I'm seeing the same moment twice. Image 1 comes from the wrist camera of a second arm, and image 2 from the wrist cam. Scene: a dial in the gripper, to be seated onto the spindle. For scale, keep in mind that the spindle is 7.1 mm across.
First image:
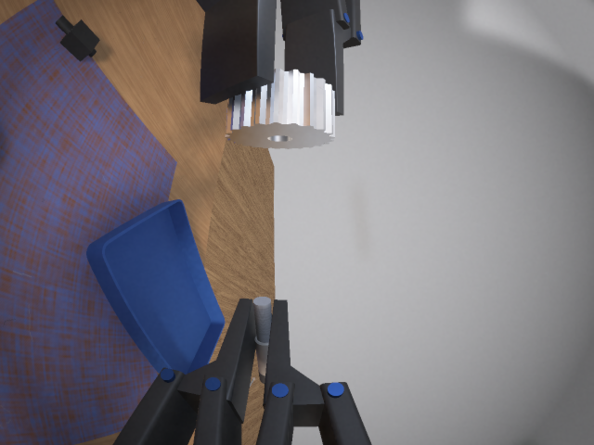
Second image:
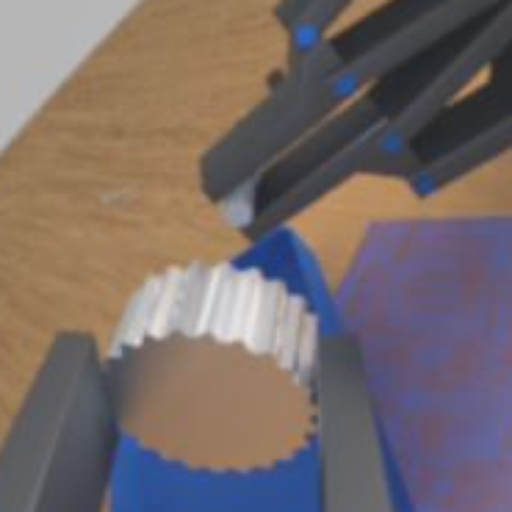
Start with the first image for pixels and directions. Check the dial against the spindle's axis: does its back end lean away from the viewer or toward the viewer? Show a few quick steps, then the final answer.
Leading end at (280, 138)
10 mm back along its center line: (281, 108)
If it were straight, that would be at (280, 107)
The difference has a component of 0.8 px away from the viewer
At about 0.89 px/mm, that's 0.8 / 0.89 = 0.9 mm
Its back end leans asin(0.9 / 10) = 5° that way, so its leading end points toward the viewer
So: Away
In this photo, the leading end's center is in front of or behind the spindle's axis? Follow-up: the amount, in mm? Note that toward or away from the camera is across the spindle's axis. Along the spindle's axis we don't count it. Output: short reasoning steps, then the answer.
The first image: leading end at (280, 138), spindle at (262, 300)
The second image: leading end at (222, 340), spindle at (237, 214)
Let g be the gap along the axis, d the offset away from the first image's camera, and s the offset to the right in the first image
s ≈ 7.3 mm
In the first image it looks 45.2 mm out along the axis: 0.85 g + 0.52 d - 0.02 s = 45.2
In the second image it looks 0.3 mm across the axis (right is positive): -0.6 d - 0.8 s = 0.3
Solving: g = 59.6 mm, d = -10.2 mm
So: In front, 10.2 mm
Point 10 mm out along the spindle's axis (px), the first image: (260, 278)
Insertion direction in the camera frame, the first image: [-0.01, 0.98, 0.22]
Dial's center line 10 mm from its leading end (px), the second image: (211, 385)
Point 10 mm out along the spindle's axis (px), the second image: (234, 236)
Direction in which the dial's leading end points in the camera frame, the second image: [0.10, -0.42, 0.90]
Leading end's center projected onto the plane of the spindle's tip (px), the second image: (244, 168)
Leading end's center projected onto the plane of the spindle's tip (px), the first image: (282, 314)
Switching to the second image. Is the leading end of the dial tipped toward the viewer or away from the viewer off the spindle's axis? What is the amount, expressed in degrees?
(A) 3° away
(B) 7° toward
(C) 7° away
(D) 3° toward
D
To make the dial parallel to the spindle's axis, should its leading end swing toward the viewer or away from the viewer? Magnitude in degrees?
Away, 3°
